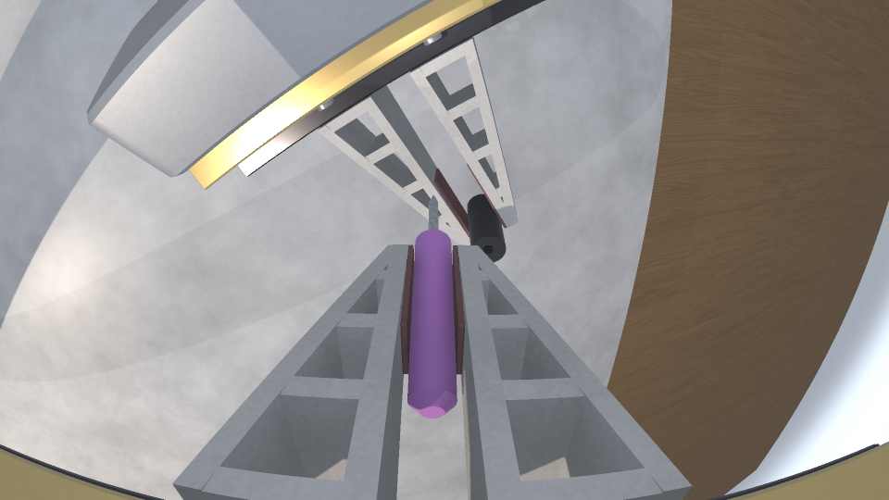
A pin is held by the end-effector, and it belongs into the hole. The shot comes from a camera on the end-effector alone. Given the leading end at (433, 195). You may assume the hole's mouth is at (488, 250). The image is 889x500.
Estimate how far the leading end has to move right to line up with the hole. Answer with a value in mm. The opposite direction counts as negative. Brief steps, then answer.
Leading end at (433, 195), hole at (488, 250)
Gap along the axis ≈ 13.4 mm
Pushed straight in, it lands at (433, 167)
Its miss has a component of 47.8 px left
Scale that way ≈ 3.51 px/mm
Offset = 47.8 / 3.51 = 13.6 mm
Final answer: 13.6
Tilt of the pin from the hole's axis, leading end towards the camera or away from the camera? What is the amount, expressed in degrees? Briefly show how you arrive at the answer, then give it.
Leading end at (433, 195)
50 mm back along its center line: (432, 369)
If it were straight, that would be at (432, 369)
The difference has a component of 0.0 px away from the camera
At about 3.58 px/mm, that's 0.0 / 3.58 = 0.0 mm
Its rear end leans asin(0.0 / 50) = 0° that way
Final answer: 0°
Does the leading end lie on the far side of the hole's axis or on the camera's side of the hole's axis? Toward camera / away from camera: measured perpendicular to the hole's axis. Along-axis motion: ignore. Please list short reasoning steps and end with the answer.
Leading end at (433, 195), hole at (488, 250)
Gap along the axis ≈ 13.4 mm
Pushed straight in, it lands at (433, 167)
Its miss has a component of 86.4 px towards the camera
Scale that way ≈ 2.86 px/mm
Offset = 86.4 / 2.86 = 30.2 mm
Final answer: camera's side
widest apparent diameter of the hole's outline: 12 px
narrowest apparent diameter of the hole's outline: 9 px
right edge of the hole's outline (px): (494, 249)
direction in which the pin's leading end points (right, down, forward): [-0.01, -0.64, 0.76]
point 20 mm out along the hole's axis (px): (494, 297)
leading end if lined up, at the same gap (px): (492, 280)
